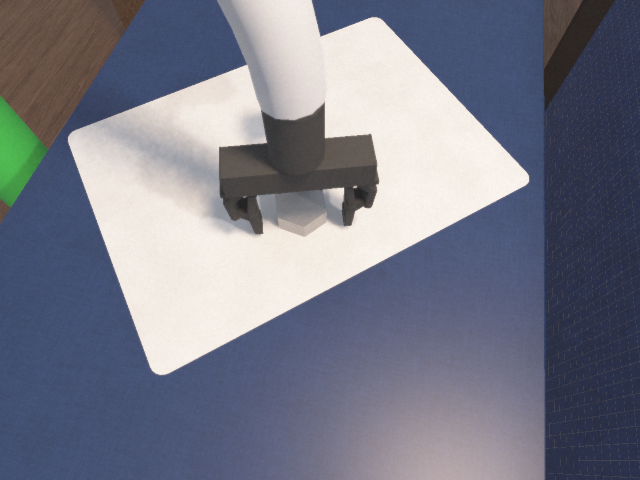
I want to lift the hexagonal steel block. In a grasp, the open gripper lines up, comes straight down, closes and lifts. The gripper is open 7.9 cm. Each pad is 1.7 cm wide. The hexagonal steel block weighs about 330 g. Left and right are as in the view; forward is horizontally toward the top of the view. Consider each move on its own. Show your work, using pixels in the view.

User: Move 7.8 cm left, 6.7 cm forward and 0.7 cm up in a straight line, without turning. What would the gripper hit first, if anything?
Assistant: Path of the gripper's tip: [302, 222] to [229, 163]
Height above the table: 0.9 cm to 1.6 cm
After 2.4 cm, a finger hits the hexagonal steel block at [325, 206].
Answer: The hexagonal steel block

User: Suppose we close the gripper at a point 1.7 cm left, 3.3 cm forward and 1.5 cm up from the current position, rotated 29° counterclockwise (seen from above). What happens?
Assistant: Open fingertips: [251, 206] and [318, 167]
Their height above the table: 2.4 cm
Way in: clear.
Between the pads: nothing. They close 0.3 cm short of it.
Answer: The fingers miss it, and close on air.

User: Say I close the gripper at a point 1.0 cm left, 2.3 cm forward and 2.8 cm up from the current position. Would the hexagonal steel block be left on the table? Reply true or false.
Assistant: Open fingertips: [250, 190] and [333, 182]
Their height above the table: 3.7 cm
Way in: clear.
Between the pads: nothing. They close 1.6 cm short of it.
Answer: true

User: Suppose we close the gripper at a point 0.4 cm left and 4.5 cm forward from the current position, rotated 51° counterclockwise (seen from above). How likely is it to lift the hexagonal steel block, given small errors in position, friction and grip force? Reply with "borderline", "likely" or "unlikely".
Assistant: Open fingertips: [277, 212] and [320, 159]
Their height above the table: 0.9 cm
Way in: a finger hits the hexagonal steel block at [276, 206].
Answer: unlikely

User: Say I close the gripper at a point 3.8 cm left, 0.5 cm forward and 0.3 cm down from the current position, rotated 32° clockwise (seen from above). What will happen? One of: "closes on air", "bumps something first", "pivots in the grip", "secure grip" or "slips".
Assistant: Open fingertips: [231, 205] and [300, 235]
Their height above the table: 0.6 cm
Way in: a finger hits the hexagonal steel block at [301, 226].
Answer: bumps something first

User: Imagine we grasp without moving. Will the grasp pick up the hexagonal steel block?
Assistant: Open fingertips: [262, 226] and [342, 218]
Their height above the table: 0.9 cm
Way in: clear.
The fingers overlap it by 1.2 cm from their tips.
Width at the pads: 4.7 cm
Once gripped, the pads press on it head-on.
Weight: about 330 g
Center of mass: [300, 208], 1.6 cm horizontally from the middle of where it's gripped
The pads can hold that.
Answer: Yes.

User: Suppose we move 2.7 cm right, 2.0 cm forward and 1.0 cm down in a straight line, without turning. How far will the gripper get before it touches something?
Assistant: Path of the gripper's tip: [302, 222] to [329, 210]
Height above the table: 0.9 cm to -0.1 cm
After 1.9 cm, a finger hits the hexagonal steel block at [276, 202].
Answer: About 1.9 cm
